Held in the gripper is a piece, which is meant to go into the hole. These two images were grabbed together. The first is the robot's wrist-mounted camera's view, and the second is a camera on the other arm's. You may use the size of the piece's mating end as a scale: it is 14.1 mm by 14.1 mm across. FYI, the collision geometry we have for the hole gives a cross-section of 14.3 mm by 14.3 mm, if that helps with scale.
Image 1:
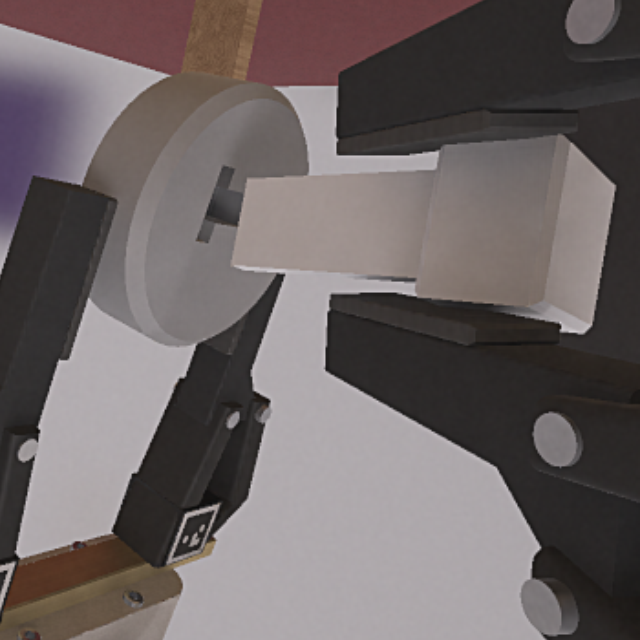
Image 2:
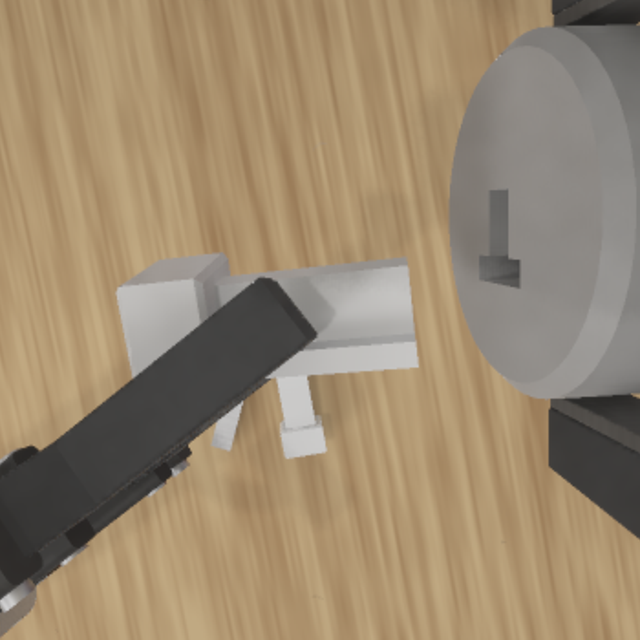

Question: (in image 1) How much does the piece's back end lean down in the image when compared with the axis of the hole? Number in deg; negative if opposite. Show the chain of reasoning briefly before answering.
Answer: Tip at (264, 232)
30 mm back along its center line: (464, 236)
If it were straight, that would be at (454, 300)
The difference has a component of 64.0 px up in the image
At about 7.8 px/mm, that's 64.0 / 7.8 = 8.2 mm
Its back end leans asin(8.2 / 30) = 16° that way, so its tip points down in the image
Answer: -16
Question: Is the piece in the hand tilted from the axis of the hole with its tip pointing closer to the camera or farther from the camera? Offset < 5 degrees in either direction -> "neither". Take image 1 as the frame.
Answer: farther
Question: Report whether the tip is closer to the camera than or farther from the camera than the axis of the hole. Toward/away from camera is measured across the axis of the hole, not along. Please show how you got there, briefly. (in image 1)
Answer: Image 1: tip at (264, 232), hole at (230, 208)
Image 2: tip at (411, 306), hole at (498, 237)
Let g be the gap along the axis, d the offset away from image 1's camera, and s the offset downward in image 1
s ≈ 1.9 mm
In image 1 it looks 6.4 mm out along the axis: 0.84 g + 0.54 d = 6.4
In image 2 it looks 9.9 mm across the axis (down is positive): -0.99 d + 0.12 s = 9.9
Solving: g = 13.9 mm, d = -9.8 mm
Answer: closer
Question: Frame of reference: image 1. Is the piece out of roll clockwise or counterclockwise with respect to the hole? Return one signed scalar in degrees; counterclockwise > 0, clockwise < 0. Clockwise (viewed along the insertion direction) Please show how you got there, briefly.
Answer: Across its tip, its midline runs from (256, 274) to (272, 190)
Matched to the hole, that would run from (259, 275) to (269, 189)
So it's rolled about 7° clockwise
Answer: -7
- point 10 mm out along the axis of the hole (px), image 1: (277, 224)
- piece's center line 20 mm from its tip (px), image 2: (280, 318)
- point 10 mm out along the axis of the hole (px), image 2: (433, 239)
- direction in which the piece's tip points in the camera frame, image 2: [0.97, -0.10, -0.23]
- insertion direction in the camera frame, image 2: [1.00, -0.05, 0.06]
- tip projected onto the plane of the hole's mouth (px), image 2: (502, 302)
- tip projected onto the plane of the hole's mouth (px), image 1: (198, 208)
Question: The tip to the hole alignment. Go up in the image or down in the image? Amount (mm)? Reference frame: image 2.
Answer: 9.9 mm up
